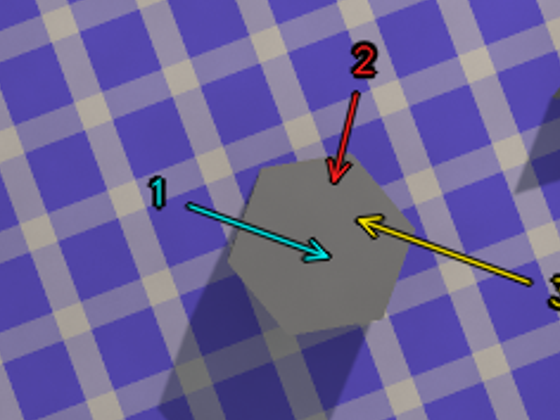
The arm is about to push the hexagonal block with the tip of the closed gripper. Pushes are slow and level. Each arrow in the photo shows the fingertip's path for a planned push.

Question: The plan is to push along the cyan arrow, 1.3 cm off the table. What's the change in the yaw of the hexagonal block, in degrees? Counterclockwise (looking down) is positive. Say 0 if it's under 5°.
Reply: 24
